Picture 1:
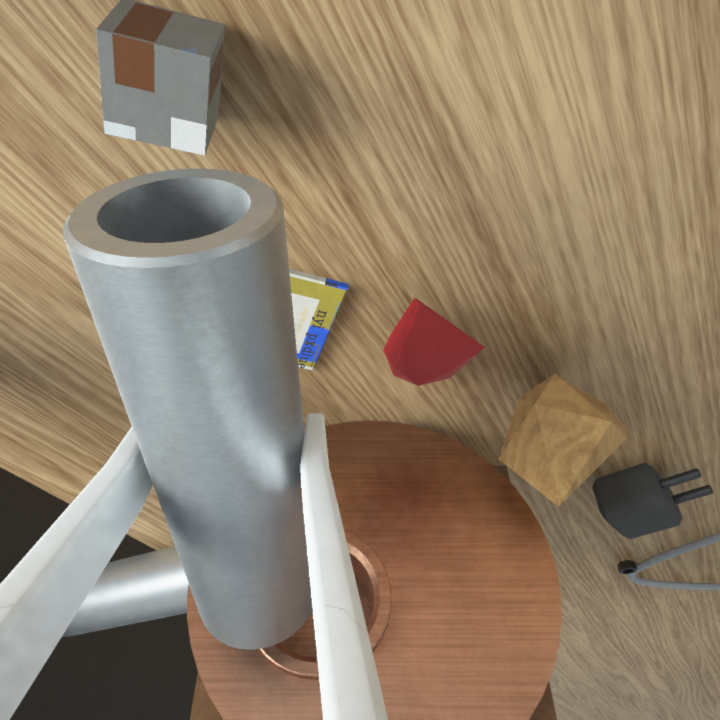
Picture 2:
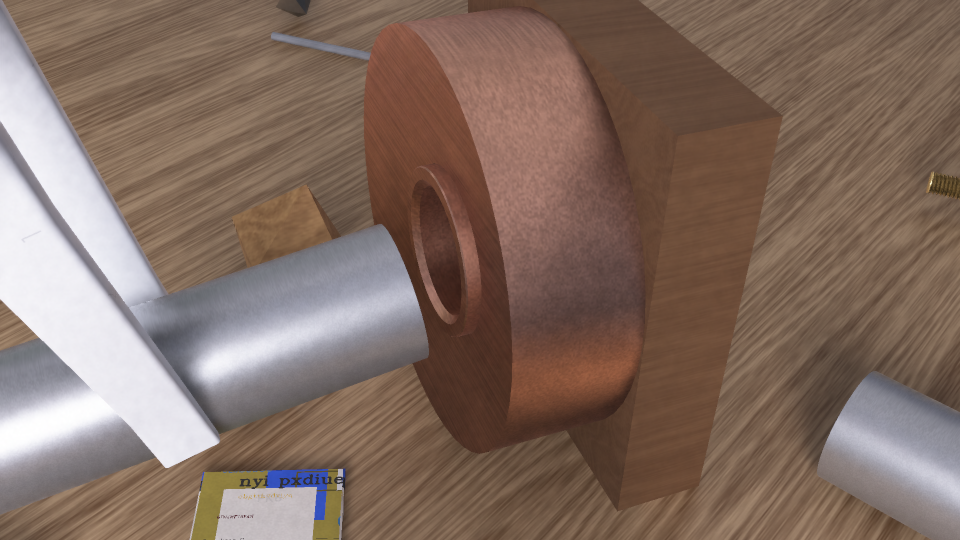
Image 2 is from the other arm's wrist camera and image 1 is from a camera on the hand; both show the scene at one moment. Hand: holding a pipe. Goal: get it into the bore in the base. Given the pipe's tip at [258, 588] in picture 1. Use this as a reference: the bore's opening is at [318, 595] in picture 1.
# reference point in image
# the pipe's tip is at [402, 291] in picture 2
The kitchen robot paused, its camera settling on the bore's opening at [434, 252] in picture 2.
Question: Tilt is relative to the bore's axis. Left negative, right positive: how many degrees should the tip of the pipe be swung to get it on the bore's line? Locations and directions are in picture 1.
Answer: 2°

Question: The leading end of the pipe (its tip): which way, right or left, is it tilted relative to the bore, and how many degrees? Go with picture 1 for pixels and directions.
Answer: Left, 2°

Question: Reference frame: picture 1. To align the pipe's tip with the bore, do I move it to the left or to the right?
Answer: right

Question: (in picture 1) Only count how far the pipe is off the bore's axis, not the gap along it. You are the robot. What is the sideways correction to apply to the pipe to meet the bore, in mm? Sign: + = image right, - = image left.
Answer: +18 mm

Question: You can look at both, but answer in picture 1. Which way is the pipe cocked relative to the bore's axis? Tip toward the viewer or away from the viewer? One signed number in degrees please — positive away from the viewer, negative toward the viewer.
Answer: -8
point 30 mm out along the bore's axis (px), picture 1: [313, 558]
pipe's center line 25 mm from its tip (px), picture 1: [248, 543]
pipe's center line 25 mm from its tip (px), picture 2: [312, 322]
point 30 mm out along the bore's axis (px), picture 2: [332, 274]
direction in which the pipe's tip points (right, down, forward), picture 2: [0.92, -0.32, 0.22]
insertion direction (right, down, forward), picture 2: [0.93, -0.21, 0.31]
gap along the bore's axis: 16 mm
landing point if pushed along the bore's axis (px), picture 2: [457, 278]
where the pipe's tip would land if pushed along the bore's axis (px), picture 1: [264, 606]
